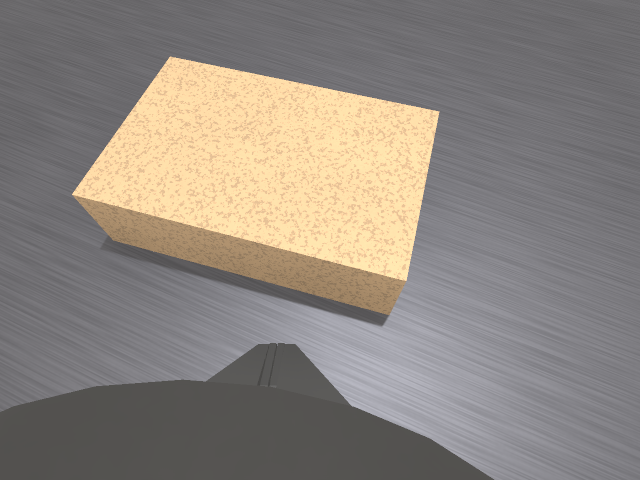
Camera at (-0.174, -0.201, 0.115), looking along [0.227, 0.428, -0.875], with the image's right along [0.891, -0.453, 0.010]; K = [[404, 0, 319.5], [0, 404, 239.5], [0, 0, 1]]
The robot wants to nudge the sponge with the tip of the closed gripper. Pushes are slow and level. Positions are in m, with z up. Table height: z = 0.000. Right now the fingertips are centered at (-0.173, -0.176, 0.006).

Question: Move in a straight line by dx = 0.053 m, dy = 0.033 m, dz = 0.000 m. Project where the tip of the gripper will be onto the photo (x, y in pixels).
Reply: (386, 195)

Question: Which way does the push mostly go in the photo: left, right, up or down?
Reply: up

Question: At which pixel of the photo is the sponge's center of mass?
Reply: (272, 177)

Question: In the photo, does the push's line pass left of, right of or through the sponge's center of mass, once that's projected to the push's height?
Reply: Right of it

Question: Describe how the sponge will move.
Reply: It slides, and turns counterclockwise by about 35° (seen from above).

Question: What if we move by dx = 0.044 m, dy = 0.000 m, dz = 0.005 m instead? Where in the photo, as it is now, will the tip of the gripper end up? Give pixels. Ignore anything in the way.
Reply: (420, 286)

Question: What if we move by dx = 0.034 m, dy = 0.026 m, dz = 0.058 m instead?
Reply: (362, 77)
